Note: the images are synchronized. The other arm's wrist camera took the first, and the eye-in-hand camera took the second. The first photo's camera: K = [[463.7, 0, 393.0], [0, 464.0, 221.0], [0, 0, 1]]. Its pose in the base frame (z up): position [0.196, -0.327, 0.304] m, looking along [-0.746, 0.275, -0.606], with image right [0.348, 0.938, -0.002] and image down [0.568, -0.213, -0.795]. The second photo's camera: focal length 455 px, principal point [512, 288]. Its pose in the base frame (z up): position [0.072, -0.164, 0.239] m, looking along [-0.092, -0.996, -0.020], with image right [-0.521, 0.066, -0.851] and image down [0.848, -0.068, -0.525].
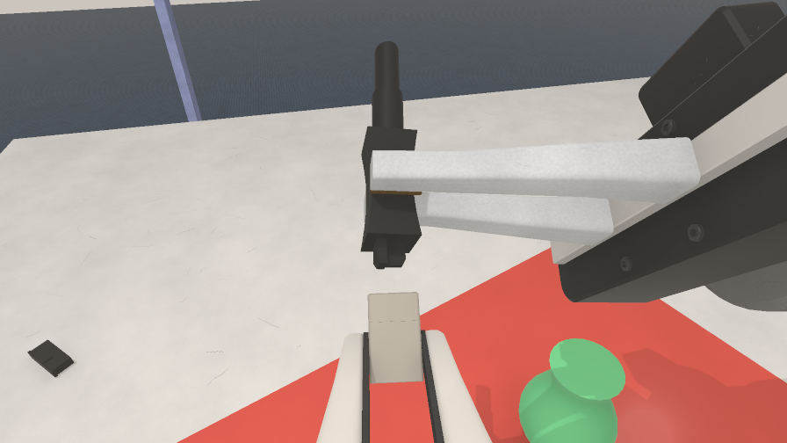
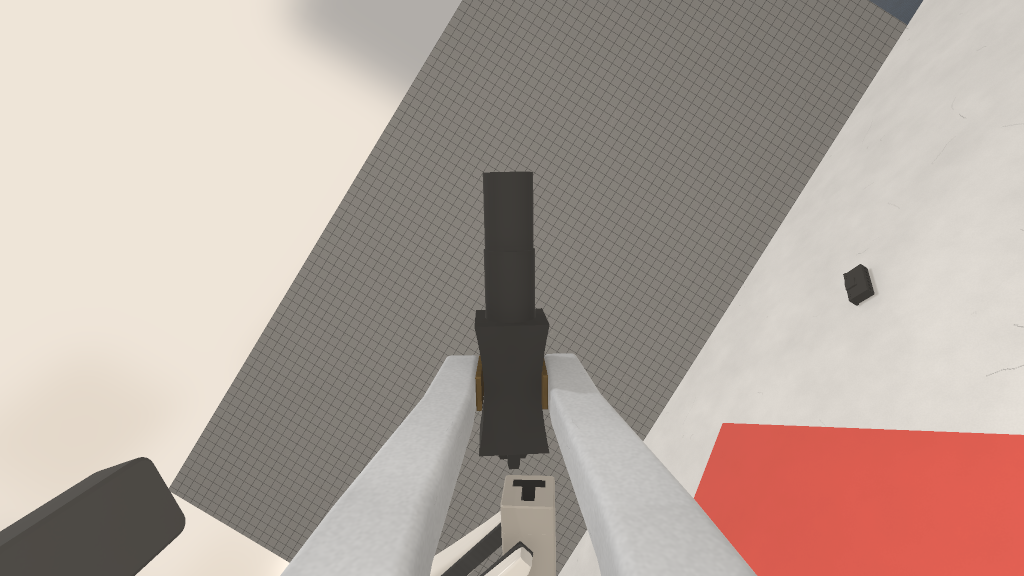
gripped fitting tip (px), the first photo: [390, 266]
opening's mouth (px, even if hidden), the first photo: [392, 297]
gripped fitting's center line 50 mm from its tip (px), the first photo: [387, 120]
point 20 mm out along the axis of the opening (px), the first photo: [389, 233]
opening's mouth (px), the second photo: [528, 490]
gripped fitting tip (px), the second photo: [513, 461]
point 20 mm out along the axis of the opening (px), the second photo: [526, 423]
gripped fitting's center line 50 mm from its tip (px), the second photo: [509, 284]
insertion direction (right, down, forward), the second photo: [0.03, 0.98, 0.19]
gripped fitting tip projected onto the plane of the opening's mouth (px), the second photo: [514, 488]
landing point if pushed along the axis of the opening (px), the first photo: [391, 294]
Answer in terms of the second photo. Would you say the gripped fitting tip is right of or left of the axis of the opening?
left
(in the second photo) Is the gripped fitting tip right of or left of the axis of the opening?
left
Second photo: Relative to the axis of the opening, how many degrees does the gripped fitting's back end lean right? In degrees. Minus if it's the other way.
1
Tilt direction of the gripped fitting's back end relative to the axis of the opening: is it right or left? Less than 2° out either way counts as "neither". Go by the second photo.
neither
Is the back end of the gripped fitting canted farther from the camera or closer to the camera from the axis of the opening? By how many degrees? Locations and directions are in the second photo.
closer, 1°
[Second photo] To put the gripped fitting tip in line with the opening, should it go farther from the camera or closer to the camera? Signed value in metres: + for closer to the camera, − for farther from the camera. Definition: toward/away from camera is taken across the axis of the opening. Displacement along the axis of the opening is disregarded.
0.001
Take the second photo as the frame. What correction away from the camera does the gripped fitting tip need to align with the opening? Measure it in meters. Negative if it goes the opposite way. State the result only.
-0.001
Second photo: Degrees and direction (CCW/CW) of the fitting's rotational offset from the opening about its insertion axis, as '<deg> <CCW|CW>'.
8 CCW
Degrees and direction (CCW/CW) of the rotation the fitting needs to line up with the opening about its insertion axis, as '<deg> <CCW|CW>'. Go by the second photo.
8 CW
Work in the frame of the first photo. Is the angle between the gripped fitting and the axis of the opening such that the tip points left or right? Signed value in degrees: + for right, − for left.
-1
